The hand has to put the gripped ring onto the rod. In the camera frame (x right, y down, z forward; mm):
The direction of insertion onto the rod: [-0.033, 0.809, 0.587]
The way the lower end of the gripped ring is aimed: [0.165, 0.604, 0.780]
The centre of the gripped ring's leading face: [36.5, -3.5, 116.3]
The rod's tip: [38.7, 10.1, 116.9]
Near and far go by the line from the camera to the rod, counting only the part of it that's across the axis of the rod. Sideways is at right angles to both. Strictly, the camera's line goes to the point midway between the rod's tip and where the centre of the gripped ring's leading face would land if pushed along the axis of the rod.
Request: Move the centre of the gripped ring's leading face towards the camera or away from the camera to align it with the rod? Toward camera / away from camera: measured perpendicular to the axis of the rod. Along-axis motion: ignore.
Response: towards

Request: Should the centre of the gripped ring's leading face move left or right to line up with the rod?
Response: right

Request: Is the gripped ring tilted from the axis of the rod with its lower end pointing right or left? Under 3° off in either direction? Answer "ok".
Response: right

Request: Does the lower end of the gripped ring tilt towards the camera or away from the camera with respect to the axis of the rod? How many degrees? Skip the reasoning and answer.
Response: 19° away
